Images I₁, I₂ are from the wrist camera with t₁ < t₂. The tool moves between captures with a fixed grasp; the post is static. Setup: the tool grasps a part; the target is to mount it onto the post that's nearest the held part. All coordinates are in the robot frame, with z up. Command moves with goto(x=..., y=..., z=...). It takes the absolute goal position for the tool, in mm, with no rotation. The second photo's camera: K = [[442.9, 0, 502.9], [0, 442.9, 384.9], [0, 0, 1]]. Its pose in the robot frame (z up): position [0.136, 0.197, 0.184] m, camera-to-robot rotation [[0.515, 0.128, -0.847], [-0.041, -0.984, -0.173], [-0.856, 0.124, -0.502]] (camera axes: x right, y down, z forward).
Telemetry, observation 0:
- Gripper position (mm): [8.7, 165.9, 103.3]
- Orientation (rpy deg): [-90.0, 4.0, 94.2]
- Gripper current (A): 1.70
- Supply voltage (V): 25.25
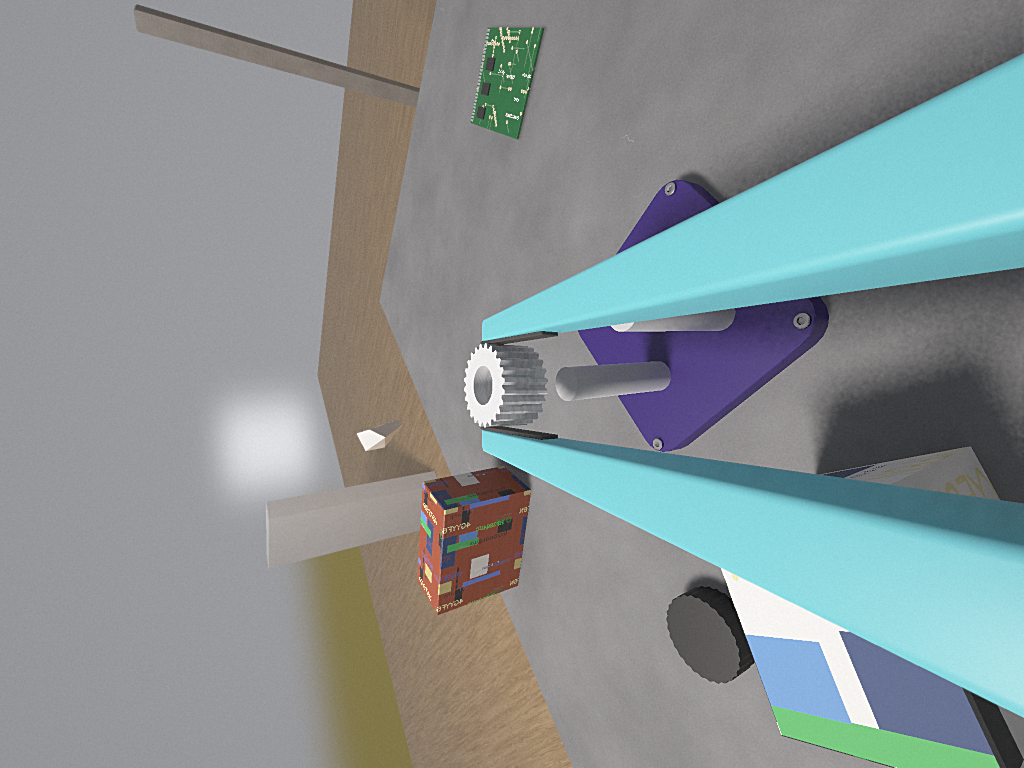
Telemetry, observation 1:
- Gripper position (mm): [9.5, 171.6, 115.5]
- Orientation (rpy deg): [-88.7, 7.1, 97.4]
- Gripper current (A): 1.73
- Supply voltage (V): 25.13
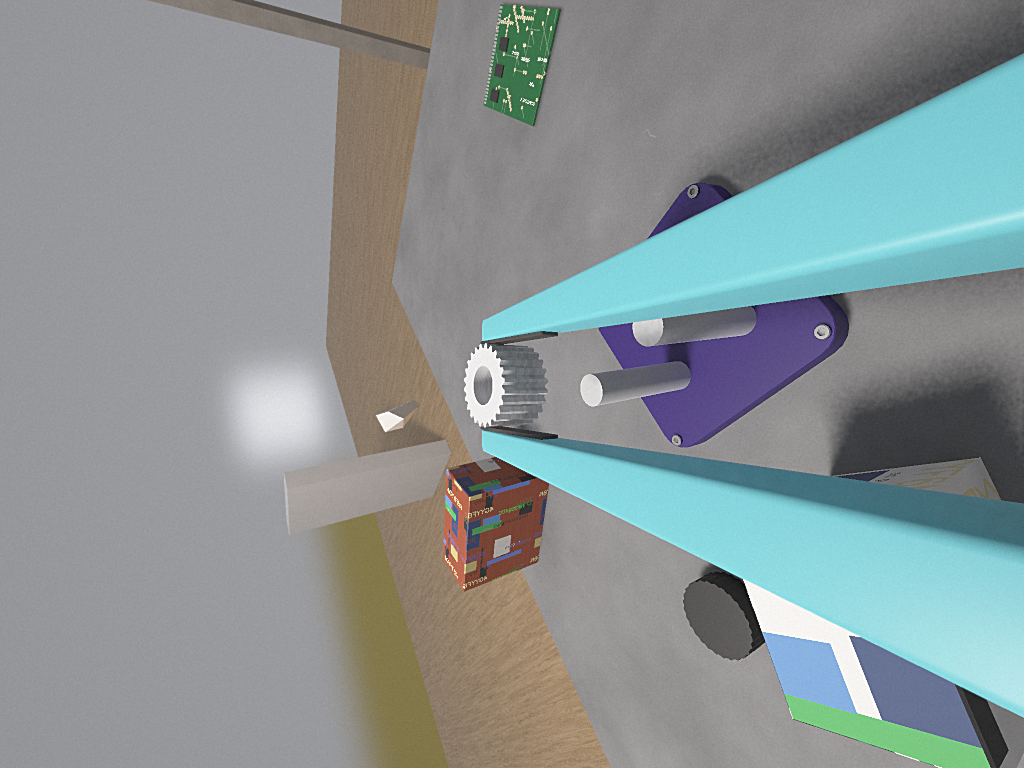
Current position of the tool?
[9.5, 171.6, 115.5]

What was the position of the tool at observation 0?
[8.7, 165.9, 103.3]

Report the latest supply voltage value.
25.13 V

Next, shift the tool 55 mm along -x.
goto(x=-45.5, y=171.6, z=115.5)
